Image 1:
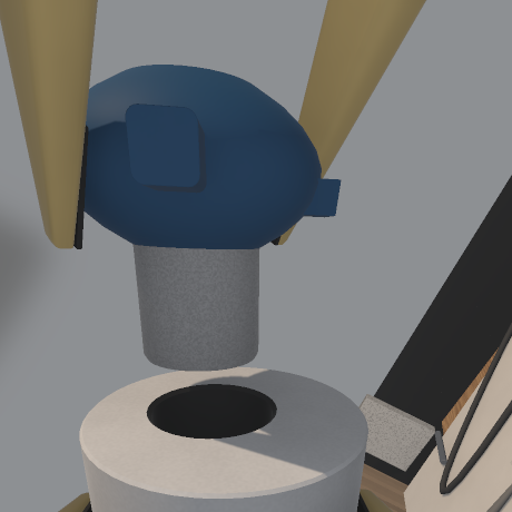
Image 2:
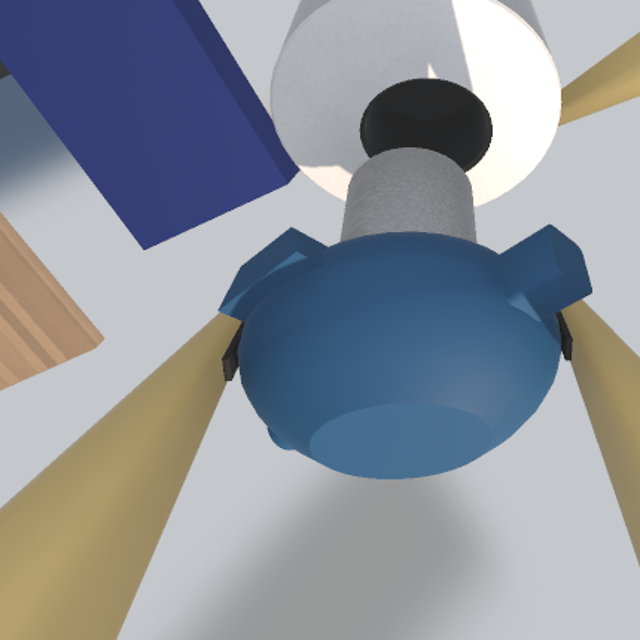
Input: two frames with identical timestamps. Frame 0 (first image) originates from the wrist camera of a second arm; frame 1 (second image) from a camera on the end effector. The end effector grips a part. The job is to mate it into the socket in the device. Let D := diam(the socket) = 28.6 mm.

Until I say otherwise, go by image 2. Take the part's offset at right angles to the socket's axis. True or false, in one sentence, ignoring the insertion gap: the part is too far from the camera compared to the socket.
True, it is too far from the camera.
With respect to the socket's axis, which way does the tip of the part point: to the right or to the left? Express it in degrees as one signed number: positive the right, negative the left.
1
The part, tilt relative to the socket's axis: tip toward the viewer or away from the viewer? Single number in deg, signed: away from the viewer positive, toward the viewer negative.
-1
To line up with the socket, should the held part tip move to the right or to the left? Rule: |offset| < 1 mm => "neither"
Right
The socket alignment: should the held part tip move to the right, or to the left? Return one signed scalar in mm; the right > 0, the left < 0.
3.7
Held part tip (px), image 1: [202, 354]
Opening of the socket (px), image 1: [213, 407]
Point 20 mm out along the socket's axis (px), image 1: [211, 325]
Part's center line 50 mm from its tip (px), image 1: [192, 114]
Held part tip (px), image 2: [411, 191]
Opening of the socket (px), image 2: [427, 134]
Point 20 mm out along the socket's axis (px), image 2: [428, 194]
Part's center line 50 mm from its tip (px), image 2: [404, 417]
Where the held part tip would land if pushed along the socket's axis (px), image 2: [411, 161]
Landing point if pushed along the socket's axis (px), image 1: [204, 393]
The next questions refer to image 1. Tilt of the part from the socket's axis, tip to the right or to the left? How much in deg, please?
0 degrees
